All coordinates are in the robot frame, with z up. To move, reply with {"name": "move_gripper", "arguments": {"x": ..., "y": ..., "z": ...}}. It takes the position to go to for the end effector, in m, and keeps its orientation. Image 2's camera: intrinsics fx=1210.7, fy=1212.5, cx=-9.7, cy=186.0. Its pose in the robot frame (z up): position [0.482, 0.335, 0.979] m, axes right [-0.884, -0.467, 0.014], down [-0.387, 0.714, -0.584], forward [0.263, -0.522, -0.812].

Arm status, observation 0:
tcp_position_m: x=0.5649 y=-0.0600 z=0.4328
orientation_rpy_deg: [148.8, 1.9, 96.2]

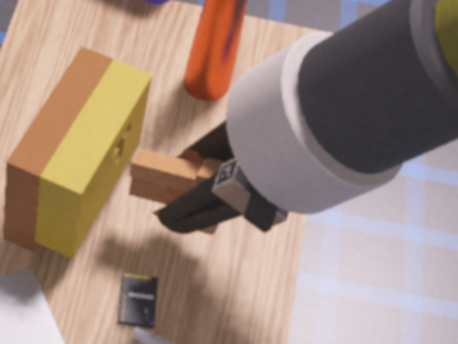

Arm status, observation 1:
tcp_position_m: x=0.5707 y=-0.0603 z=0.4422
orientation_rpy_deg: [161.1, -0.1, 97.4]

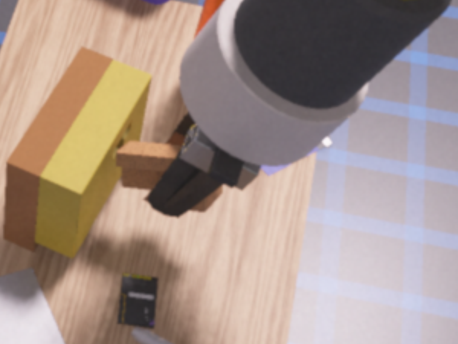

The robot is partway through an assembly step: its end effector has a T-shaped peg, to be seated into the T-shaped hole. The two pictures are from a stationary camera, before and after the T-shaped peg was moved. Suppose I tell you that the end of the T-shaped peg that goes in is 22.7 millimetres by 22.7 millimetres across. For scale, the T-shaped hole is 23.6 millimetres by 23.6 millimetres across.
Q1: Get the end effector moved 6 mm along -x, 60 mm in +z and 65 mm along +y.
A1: {"name": "move_gripper", "arguments": {"x": 0.5647, "y": 0.0047, "z": 0.5022}}
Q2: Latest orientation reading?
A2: [161.1, -0.1, 97.4]
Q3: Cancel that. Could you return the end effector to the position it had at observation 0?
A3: {"name": "move_gripper", "arguments": {"x": 0.5649, "y": -0.0600, "z": 0.4328}}
